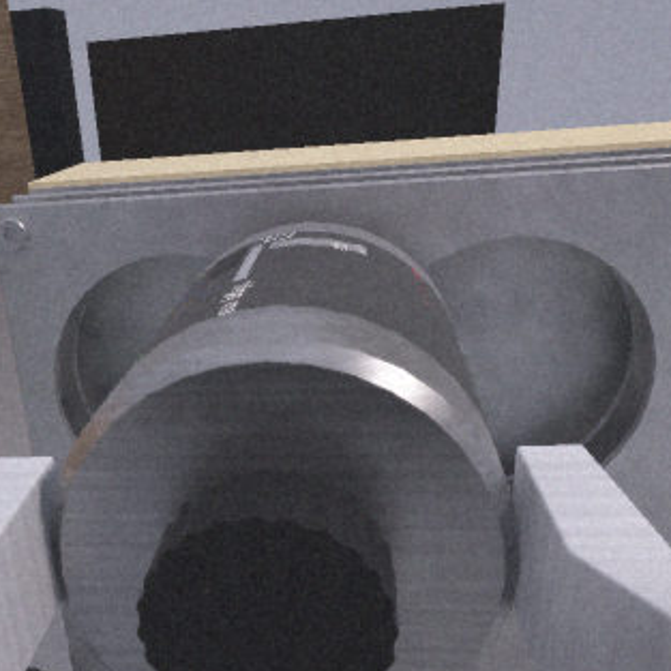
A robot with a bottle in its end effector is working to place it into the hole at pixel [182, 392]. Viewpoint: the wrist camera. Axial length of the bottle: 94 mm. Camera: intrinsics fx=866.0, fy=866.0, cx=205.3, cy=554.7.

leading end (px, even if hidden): (309, 371)
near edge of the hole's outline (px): (225, 263)
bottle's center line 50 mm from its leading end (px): (292, 471)
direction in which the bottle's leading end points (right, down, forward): [0.16, -0.49, 0.86]
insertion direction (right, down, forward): [0.16, -0.49, 0.86]
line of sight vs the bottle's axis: 18°
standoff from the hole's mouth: 1.1 cm
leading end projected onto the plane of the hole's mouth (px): (312, 355)
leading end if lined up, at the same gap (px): (173, 409)

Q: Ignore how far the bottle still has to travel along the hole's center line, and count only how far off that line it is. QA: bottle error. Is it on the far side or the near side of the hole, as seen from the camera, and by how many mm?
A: Near side, 18 mm
